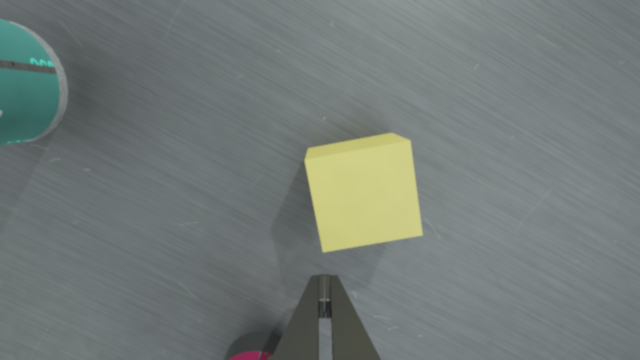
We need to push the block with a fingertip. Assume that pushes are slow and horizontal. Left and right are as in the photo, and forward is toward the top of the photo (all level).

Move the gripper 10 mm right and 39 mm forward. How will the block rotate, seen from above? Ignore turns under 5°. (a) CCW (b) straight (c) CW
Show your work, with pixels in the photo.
The push goes from [324, 282] to [349, 195].
In the photo, it goes mostly up.
The center of mass is at [360, 187]. Projected to the push's height, it's at [362, 191].
The push's line passes left of the center of mass.
Pushing up, left of the center of mass, turns it clockwise.
Answer: c

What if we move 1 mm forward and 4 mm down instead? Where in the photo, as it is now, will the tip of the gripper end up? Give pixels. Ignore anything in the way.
[323, 275]

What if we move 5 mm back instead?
[324, 292]
